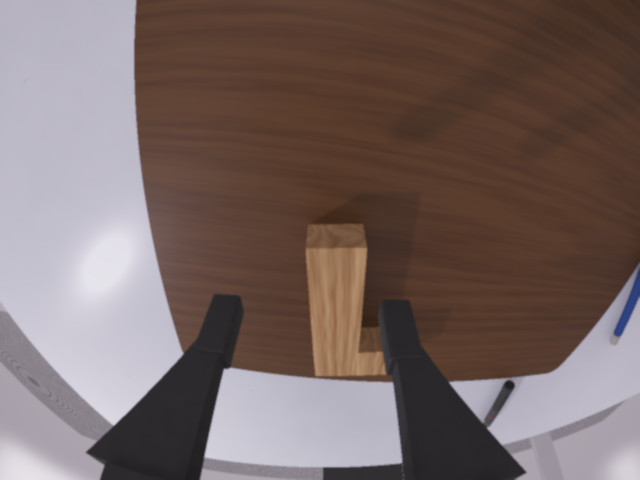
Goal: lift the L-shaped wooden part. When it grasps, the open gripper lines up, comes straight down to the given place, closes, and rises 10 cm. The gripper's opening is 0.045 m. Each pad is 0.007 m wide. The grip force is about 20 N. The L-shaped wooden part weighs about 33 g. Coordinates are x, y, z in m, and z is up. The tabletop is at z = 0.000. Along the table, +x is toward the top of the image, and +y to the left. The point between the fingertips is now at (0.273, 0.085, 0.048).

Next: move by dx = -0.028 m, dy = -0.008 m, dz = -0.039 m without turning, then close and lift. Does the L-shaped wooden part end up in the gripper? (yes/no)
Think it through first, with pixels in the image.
Open fingertips: (284, 287) and (377, 289)
Their height above the table: 0.008 m
Way in: clear.
The fingers overlap it by 0.010 m from their tips.
Width at the pads: 0.023 m
Once gripped, the pads press on it head-on.
Weight: about 33 g
Center of mass: (348, 323), 0.026 m horizontally from the middle of where it's gripped
The pads can hold that.
Answer: yes

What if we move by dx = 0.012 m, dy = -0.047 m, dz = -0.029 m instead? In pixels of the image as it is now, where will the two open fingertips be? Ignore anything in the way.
(379, 229) and (485, 232)

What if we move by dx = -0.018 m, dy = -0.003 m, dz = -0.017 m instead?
(265, 304) and (375, 306)

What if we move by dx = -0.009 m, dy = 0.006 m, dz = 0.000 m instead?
(232, 321) and (359, 326)

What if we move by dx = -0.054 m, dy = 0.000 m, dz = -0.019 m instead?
(269, 352) and (360, 354)

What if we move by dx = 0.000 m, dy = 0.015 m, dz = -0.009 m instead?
(210, 284) and (334, 289)

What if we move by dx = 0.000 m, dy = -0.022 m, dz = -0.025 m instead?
(311, 260) and (424, 262)
